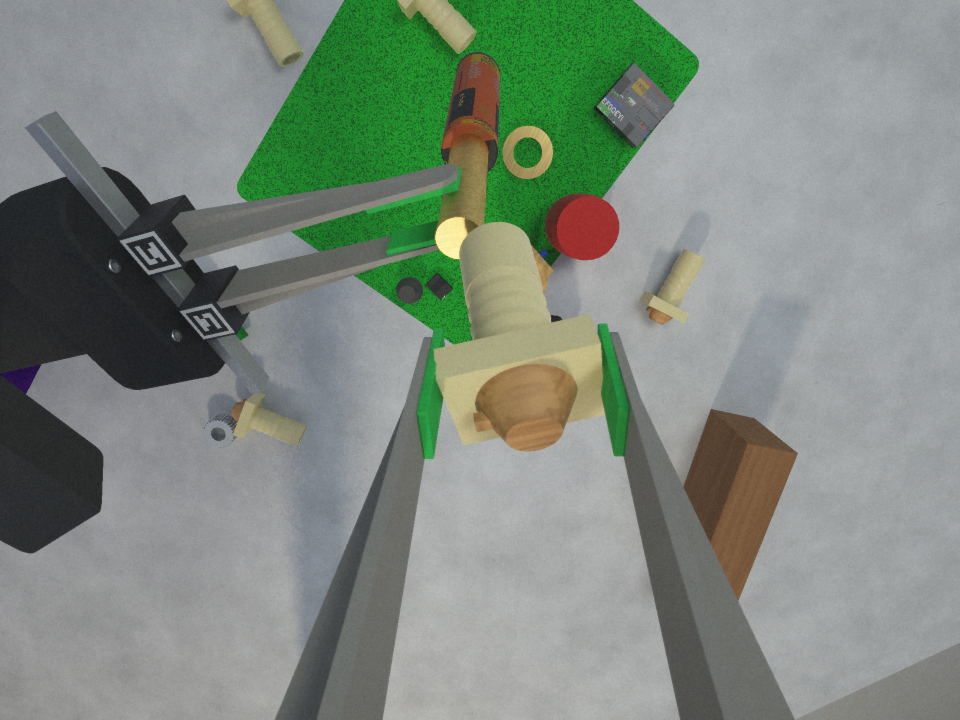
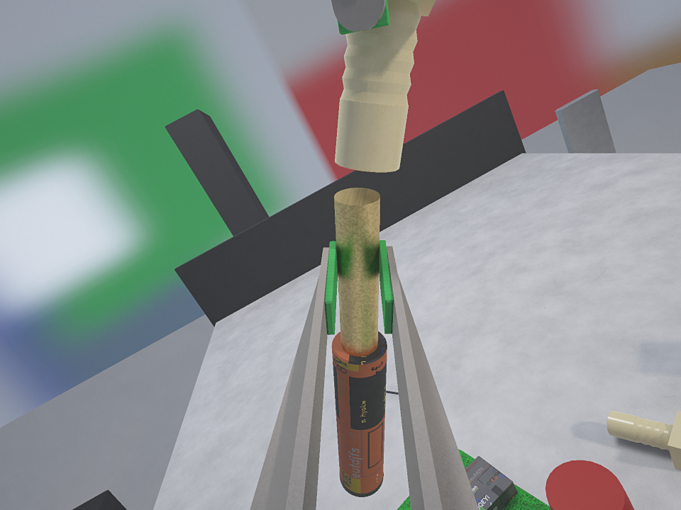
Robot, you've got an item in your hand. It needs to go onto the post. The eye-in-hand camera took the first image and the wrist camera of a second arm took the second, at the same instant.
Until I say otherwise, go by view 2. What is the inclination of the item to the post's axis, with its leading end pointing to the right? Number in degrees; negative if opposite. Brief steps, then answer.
Leading end at [366, 164]
30 mm back along its center line: [378, 67]
If it were straight, that would be at [366, 68]
The difference has a component of 11.6 px to the right
At about 3.29 px/mm, that's 11.6 / 3.29 = 3.5 mm
Its tail end leans asin(3.5 / 30) = 7° that way, so its leading end points to the left
So: -7
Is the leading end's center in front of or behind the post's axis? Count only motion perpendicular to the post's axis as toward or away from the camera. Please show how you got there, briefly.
View 2: leading end at [366, 164], post at [357, 196]
View 1: leading end at [494, 252], post at [459, 238]
Let g be the gap along the axis, d the offset away from view 2's camera, and s the offset to the right in view 2
s ≈ 3.4 mm
In view 2 it looks 10.4 mm out along the axis: 0.92 g + 0.38 d - 0.01 s = 10.4
In view 1 it looks 11.1 mm across the axis (right is positive): 0.91 d + 0.41 s = 11.1
Solving: g = 6.9 mm, d = 10.7 mm
So: Behind
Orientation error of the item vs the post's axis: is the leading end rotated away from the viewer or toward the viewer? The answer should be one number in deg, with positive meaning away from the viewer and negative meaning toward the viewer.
-7
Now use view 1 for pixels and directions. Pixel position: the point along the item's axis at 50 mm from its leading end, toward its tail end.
[521, 377]
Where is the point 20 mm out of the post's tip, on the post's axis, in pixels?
[455, 276]
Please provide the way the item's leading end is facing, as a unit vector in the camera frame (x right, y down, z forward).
[-0.12, -0.74, 0.67]
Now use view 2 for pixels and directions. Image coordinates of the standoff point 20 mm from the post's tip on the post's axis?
[356, 133]
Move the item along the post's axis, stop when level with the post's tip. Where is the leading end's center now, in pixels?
[367, 184]
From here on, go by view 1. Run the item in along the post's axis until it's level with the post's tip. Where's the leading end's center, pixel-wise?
[495, 239]
